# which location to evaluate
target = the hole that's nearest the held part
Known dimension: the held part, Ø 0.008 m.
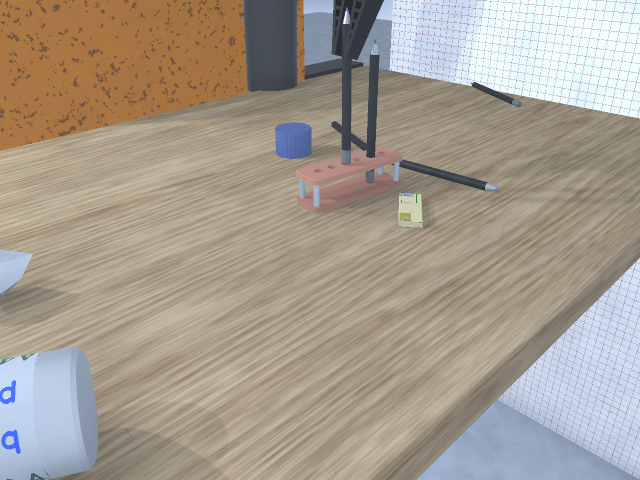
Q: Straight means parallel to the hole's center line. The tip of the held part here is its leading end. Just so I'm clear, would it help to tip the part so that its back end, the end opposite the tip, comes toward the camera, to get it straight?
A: Yes
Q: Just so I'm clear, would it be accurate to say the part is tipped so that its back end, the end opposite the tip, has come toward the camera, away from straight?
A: No
